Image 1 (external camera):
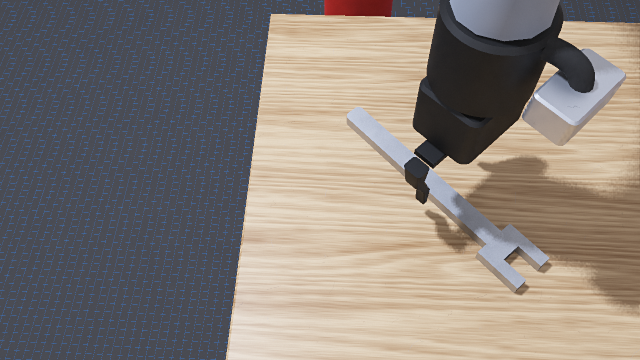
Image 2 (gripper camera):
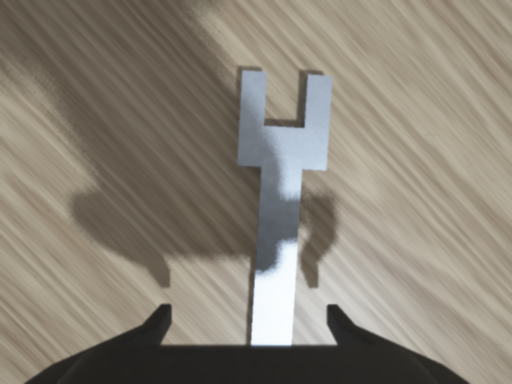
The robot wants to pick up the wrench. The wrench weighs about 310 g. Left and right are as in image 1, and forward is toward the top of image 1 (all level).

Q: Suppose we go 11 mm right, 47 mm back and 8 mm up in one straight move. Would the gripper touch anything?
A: No
